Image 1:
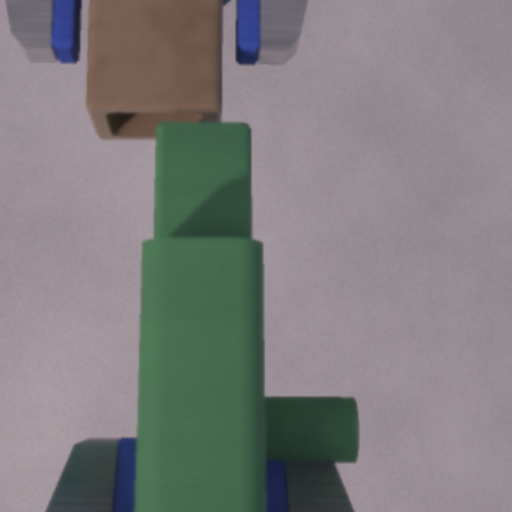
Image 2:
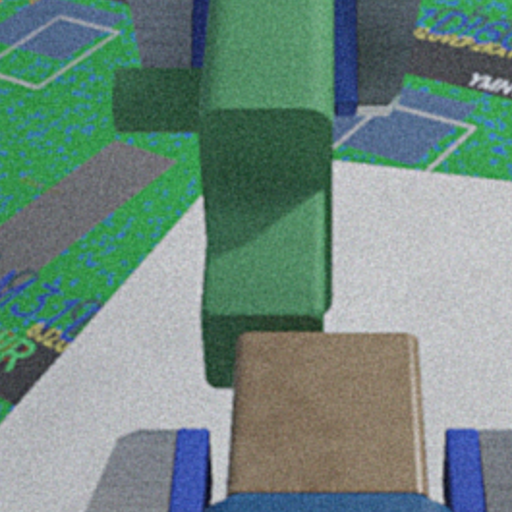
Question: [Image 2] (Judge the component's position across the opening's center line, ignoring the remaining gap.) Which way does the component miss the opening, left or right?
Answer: left
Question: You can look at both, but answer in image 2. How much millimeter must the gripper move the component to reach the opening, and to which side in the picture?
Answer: 4.9 mm to the right
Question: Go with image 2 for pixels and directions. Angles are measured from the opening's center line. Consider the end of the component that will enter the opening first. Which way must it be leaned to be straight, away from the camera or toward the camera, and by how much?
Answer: Toward the camera, 6°
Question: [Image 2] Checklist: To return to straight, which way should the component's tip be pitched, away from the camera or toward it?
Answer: The tip should be pitched 6° toward the camera.
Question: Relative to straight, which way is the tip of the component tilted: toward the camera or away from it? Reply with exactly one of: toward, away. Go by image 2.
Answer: away
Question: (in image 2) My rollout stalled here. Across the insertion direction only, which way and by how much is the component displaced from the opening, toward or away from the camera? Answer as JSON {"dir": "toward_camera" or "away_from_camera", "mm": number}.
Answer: {"dir": "toward_camera", "mm": 2.1}
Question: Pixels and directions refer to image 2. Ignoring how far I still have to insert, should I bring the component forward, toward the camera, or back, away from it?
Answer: I should bring it back.
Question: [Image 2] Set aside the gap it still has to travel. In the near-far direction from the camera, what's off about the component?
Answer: It's too near the camera.
